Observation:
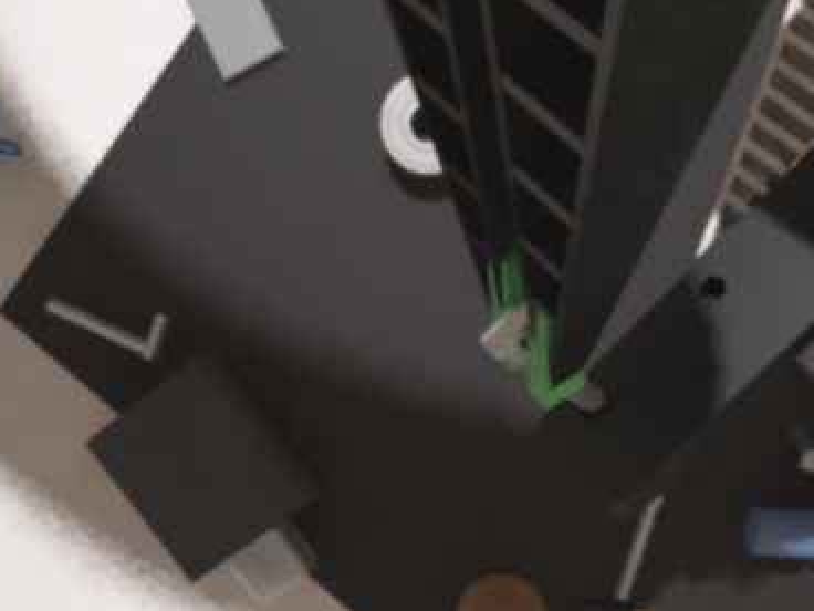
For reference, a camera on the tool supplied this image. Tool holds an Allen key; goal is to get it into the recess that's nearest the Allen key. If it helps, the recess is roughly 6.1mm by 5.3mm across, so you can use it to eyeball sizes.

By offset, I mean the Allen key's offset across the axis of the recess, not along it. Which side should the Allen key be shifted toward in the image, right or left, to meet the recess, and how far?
Left, 1.2 mm
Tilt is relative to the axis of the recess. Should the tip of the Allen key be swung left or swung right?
It should be swung left.
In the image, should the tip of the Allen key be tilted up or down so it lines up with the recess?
up
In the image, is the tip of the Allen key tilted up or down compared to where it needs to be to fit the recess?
down
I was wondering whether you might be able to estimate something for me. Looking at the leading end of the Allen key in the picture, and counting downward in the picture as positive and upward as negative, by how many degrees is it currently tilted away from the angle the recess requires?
+1.8°
